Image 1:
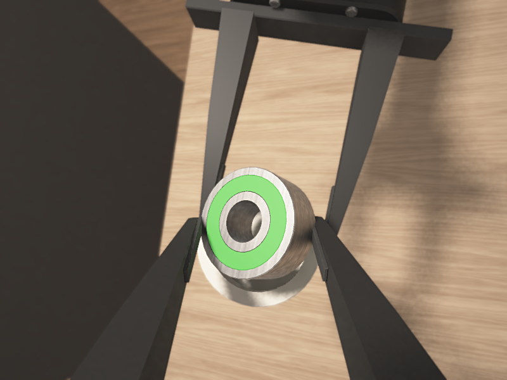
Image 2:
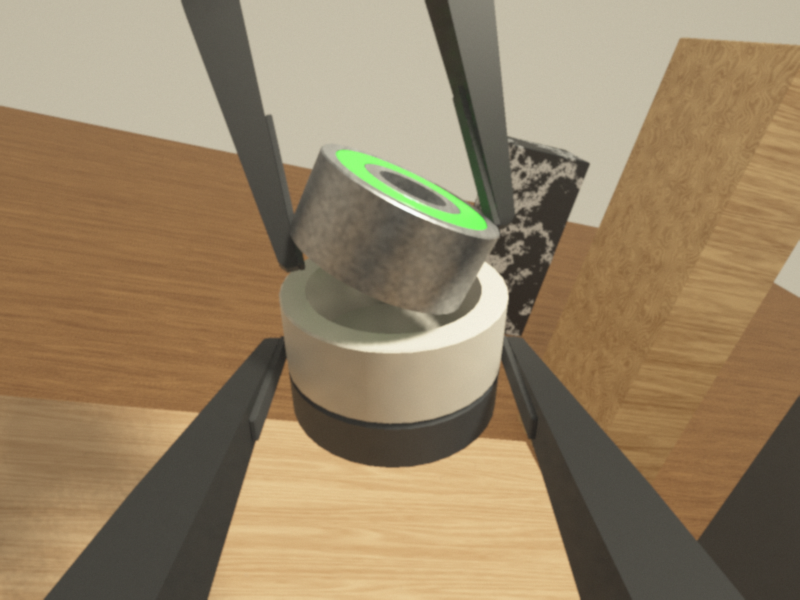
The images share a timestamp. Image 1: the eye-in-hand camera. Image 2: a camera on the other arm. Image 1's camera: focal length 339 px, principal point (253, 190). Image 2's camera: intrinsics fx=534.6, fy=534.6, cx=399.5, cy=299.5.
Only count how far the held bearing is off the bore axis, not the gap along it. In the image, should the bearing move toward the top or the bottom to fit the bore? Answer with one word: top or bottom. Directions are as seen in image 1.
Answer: bottom
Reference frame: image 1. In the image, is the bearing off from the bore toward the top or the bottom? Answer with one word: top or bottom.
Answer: top
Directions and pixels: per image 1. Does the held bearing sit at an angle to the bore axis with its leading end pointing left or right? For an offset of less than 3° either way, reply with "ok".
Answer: right
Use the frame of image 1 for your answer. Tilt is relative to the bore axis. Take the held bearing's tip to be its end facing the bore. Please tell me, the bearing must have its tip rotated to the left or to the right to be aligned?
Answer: To the left.
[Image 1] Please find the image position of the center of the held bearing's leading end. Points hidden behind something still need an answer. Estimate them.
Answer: (267, 227)
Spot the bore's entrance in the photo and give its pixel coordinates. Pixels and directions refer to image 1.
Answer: (258, 241)
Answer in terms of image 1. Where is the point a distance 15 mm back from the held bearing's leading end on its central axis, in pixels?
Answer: (245, 221)
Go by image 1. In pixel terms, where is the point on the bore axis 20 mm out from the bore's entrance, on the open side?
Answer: (253, 235)
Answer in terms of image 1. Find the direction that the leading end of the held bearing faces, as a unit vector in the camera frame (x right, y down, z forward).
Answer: [0.53, 0.21, 0.82]
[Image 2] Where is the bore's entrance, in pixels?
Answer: (393, 284)
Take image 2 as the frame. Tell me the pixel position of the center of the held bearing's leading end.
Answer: (378, 261)
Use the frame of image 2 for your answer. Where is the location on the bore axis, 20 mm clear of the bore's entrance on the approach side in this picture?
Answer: (393, 196)
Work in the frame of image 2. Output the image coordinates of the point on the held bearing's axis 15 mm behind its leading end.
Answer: (410, 193)
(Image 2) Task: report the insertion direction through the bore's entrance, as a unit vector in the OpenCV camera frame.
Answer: [0.00, 0.86, 0.51]
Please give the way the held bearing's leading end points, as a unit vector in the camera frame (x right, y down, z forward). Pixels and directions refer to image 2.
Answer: [-0.43, 0.83, 0.36]
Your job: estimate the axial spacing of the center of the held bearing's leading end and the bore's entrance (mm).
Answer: 8.3 mm
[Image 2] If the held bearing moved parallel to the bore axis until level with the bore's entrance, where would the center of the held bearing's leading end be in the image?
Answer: (378, 296)
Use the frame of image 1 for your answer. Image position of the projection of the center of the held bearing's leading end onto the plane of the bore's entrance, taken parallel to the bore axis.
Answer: (269, 230)
